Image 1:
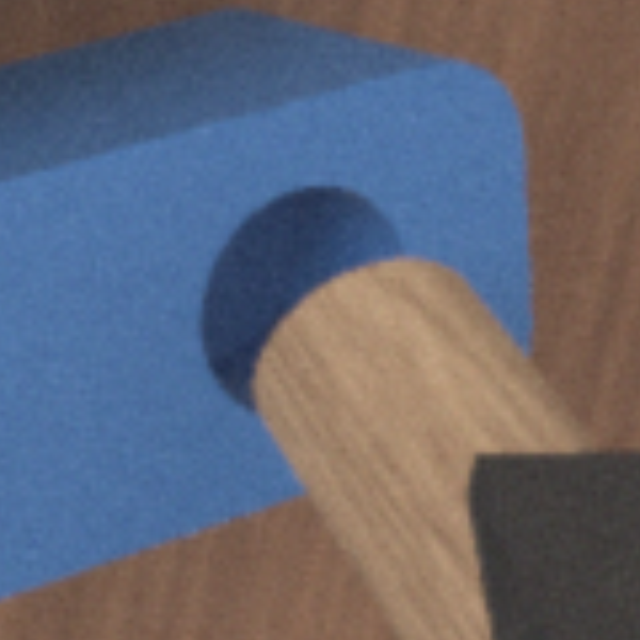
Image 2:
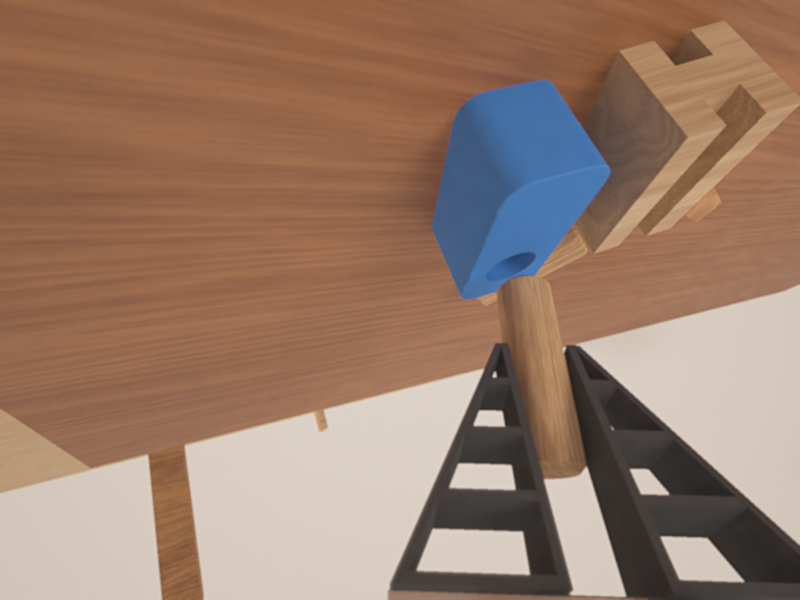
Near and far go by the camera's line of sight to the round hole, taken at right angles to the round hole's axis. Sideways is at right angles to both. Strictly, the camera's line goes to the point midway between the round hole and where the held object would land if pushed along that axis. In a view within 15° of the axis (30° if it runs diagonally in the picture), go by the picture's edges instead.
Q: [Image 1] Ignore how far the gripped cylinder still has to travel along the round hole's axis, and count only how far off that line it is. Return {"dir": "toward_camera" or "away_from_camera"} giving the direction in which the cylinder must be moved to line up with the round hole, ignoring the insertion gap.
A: {"dir": "away_from_camera"}

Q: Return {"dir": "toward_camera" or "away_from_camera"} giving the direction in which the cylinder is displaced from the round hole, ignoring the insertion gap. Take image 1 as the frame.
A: {"dir": "toward_camera"}

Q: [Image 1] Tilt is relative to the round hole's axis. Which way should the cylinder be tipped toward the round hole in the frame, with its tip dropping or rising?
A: dropping

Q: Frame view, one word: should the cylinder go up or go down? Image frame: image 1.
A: up

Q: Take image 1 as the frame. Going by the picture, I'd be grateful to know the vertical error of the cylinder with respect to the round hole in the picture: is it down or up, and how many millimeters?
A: Down, 0.9 mm

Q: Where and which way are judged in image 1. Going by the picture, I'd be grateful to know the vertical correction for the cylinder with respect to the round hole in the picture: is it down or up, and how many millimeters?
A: Up, 0.9 mm
